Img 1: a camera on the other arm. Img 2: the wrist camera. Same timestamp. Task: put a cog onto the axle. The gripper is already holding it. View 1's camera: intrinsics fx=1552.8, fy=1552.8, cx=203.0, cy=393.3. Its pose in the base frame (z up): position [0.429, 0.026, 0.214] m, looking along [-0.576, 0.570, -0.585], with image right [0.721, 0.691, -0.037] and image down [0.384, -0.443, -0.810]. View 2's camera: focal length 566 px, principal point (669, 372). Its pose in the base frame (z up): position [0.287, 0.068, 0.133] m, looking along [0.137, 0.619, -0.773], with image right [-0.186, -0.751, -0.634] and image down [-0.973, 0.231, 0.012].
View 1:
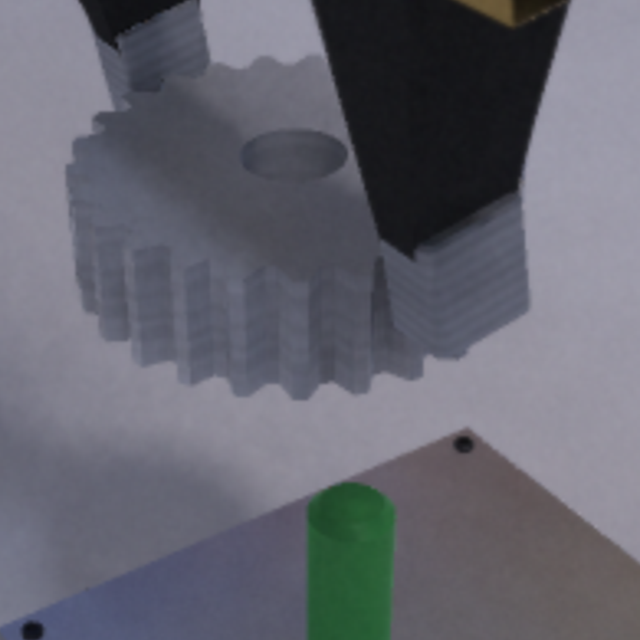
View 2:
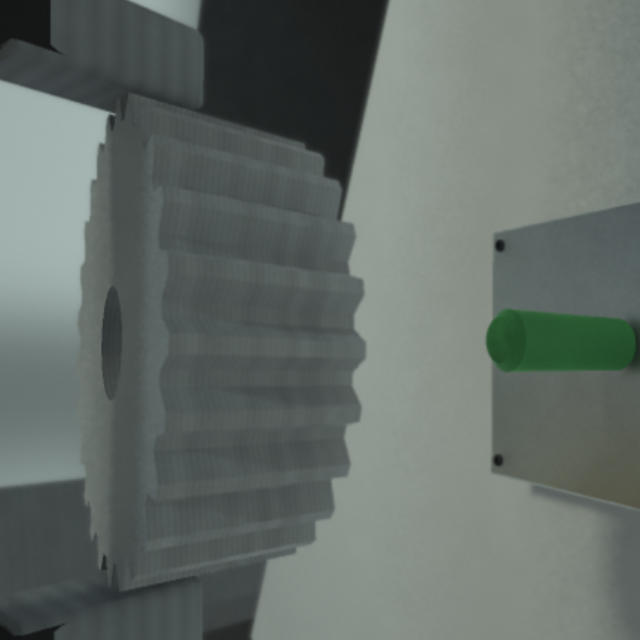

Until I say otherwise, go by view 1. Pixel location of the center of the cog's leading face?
(294, 266)
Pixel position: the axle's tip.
(351, 502)
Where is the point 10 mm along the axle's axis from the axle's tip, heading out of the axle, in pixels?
(352, 450)
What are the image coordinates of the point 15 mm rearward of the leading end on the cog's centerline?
(293, 167)
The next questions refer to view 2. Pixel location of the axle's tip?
(499, 340)
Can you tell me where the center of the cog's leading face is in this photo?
(274, 349)
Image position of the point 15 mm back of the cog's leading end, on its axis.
(132, 344)
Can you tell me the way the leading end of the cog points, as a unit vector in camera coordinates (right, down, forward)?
[0.62, 0.01, 0.79]
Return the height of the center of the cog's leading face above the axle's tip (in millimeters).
43 mm
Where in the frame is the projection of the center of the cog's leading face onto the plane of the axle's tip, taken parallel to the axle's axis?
(522, 353)
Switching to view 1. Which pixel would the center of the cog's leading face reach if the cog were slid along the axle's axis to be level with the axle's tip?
(295, 512)
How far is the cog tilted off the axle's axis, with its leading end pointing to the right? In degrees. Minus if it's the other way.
0
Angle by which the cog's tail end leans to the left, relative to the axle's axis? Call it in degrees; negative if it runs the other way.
0
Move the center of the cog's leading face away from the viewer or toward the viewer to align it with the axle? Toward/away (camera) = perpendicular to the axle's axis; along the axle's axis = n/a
away
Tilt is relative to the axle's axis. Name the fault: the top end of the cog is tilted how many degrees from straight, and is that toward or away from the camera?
2 degrees toward the camera
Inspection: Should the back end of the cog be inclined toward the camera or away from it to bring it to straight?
The back end should be inclined 2° away from the camera.
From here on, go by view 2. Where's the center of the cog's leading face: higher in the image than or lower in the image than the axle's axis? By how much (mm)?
lower, 3 mm
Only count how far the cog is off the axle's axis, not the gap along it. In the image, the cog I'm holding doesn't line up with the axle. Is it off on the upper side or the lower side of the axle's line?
lower
